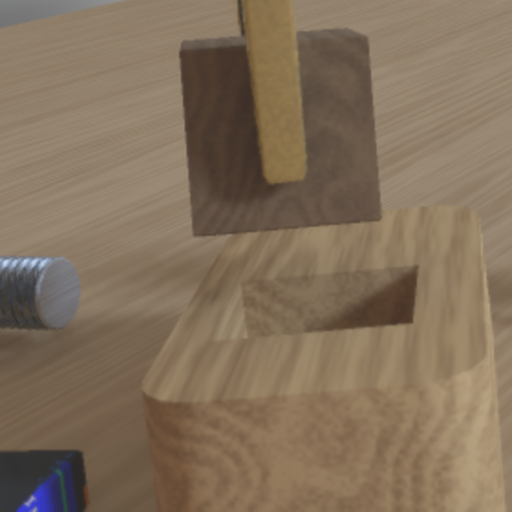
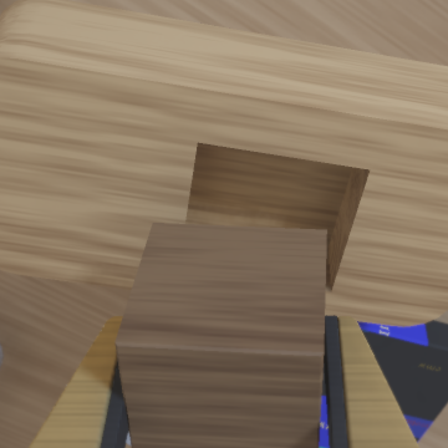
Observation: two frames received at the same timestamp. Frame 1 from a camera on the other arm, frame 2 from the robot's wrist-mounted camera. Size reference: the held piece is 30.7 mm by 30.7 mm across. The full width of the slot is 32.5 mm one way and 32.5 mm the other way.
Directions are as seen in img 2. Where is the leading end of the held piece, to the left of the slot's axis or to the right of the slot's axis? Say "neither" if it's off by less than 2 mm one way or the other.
left
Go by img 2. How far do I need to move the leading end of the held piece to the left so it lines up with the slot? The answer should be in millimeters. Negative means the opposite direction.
-5
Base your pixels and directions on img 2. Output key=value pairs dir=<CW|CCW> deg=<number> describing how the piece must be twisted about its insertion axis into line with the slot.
dir=CW deg=11
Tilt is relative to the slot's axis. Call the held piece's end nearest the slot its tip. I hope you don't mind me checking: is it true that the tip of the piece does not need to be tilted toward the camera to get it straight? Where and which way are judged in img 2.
No
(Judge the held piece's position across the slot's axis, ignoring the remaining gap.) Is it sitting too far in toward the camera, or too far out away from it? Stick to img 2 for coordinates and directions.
Too far out away from it
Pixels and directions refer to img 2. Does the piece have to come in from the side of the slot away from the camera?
Yes
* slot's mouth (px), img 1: (320, 301)
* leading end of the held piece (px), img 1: (282, 213)
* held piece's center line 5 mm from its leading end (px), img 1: (280, 184)
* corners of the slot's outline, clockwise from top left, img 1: (240, 281), (418, 265), (412, 323), (210, 341)
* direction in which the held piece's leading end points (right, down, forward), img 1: [0.07, 1.00, 0.00]
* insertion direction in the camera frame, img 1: [0.12, 0.99, 0.06]
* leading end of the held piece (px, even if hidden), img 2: (241, 290)
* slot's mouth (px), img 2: (269, 222)
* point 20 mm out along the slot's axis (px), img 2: (267, 294)
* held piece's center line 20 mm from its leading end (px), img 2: (229, 370)
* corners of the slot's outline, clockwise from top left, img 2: (197, 142), (370, 169), (331, 292), (178, 270)
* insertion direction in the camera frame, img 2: [0.01, -0.62, 0.78]
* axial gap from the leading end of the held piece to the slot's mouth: 15 mm
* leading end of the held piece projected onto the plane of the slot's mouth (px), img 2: (244, 239)
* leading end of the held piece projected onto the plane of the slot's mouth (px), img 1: (293, 296)
